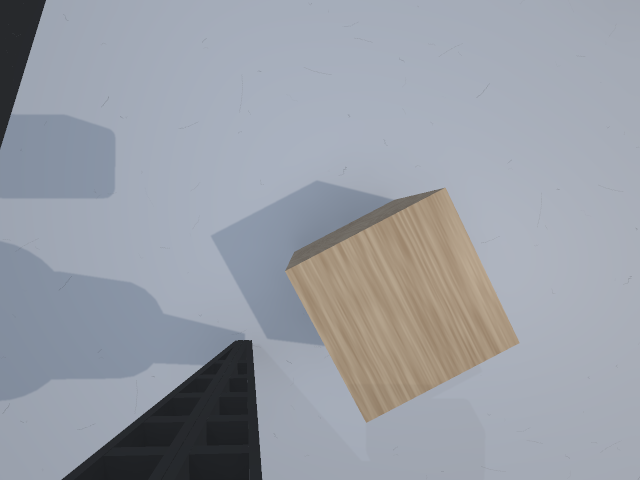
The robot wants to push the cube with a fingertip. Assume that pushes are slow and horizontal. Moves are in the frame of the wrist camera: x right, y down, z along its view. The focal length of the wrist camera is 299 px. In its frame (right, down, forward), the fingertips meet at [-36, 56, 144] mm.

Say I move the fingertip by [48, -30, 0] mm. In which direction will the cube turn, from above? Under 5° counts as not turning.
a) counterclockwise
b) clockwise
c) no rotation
c

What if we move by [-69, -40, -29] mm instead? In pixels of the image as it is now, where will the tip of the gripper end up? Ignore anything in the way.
[44, 282]
